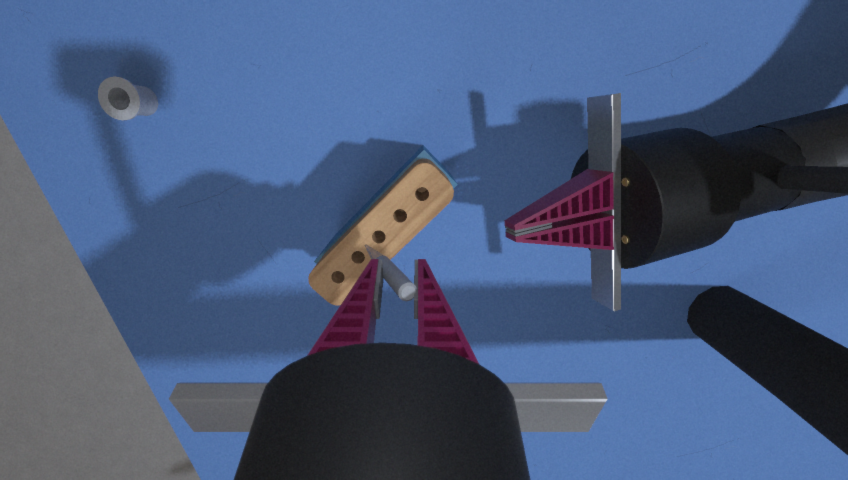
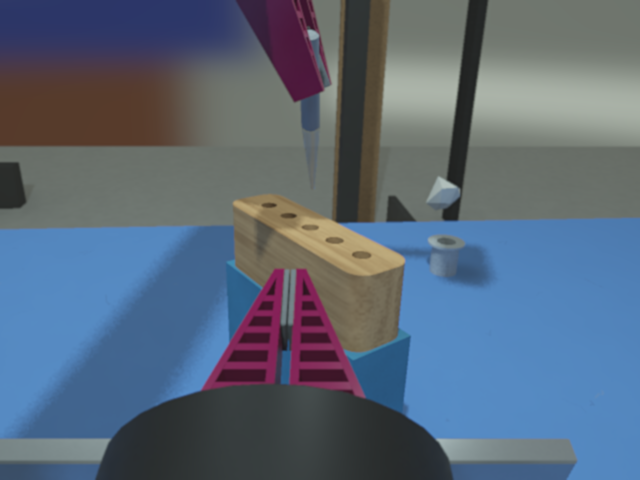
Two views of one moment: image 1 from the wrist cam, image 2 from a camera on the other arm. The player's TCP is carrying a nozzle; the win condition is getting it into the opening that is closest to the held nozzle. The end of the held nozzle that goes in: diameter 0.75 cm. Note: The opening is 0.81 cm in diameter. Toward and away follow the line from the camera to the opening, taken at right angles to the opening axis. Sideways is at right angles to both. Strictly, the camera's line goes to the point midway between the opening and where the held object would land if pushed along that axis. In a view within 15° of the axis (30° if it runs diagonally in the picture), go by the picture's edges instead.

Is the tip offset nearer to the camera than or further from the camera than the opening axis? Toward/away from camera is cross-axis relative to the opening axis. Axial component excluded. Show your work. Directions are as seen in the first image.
The first image: tip at (365,245), opening at (378,236)
The second image: tip at (312,188), opening at (310,227)
Let g be the gap along the axis, d the offset away from the first image's camera, and s the offset to the right in the first image
s ≈ -4.9 mm
In the first image it looks 6.9 mm out along the axis: 0.29 g + 0.96 d + 0.03 s = 6.9
In the second image it looks 17.6 mm out along the axis: 0.93 g + 0.2 d - 0.31 s = 17.6
Solving: g = 16.8 mm, d = 2.3 mm
Answer: Further

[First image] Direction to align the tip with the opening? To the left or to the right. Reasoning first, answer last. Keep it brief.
Tip at (365,245), opening at (378,236)
Gap along the axis ≈ 16.8 mm
Pushed straight in, it lands at (369,237)
Its miss has a component of 8.2 px to the left
Scale that way ≈ 1.69 px/mm
Offset = 8.2 / 1.69 = 4.9 mm
Answer: Right

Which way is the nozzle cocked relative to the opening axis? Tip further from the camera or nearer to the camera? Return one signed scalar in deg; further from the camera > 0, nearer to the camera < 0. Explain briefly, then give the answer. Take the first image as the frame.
Tip at (365,245)
50 mm back along its center line: (392,274)
If it were straight, that would be at (350,279)
The difference has a component of 16.5 px nearer to the camera
At about 2.15 px/mm, that's 16.5 / 2.15 = 7.7 mm
Its rear end leans asin(7.7 / 50) = 9° that way, so its tip points further from the camera
Answer: 9

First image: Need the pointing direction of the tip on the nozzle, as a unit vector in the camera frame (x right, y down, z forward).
[-0.36, -0.24, 0.90]

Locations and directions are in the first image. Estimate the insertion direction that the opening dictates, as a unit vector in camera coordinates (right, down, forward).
[0.00, -0.27, 0.96]

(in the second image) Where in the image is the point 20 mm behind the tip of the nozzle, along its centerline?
(311,151)

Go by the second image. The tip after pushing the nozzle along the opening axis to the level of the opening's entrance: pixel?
(311,223)

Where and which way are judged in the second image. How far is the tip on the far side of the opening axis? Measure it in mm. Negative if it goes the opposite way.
5.4
